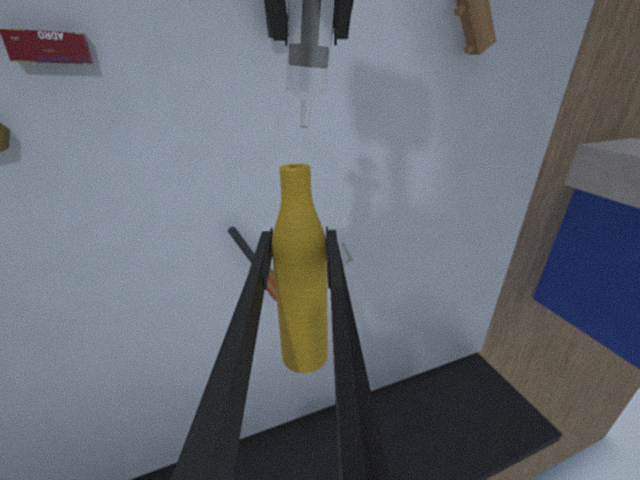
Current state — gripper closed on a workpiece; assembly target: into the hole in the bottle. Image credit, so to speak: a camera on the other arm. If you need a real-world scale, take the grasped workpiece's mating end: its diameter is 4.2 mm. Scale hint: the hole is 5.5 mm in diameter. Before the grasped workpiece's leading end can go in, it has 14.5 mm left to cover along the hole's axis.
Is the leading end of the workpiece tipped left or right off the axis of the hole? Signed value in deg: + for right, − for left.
-5.9
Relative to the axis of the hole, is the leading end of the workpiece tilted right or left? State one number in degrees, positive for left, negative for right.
5.9
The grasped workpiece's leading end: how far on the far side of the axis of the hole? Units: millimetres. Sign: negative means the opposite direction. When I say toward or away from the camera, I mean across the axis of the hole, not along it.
-2
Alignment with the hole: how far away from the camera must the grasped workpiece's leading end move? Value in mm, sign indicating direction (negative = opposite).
2
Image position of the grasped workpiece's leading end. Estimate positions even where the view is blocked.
(304, 126)
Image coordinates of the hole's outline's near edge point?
(294, 167)
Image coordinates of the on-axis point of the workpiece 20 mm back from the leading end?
(308, 63)
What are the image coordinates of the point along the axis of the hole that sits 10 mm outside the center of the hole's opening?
(293, 139)
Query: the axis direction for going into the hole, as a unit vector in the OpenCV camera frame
[0.02, 0.91, 0.42]
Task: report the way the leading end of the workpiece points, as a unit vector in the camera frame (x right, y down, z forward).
[-0.08, 0.89, 0.45]
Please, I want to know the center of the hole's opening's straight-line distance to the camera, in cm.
12.9 cm
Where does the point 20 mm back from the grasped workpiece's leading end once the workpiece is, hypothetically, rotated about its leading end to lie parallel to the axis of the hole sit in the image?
(301, 63)
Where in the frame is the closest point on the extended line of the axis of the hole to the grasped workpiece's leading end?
(292, 126)
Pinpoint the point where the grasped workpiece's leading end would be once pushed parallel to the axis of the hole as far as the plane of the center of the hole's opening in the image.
(306, 167)
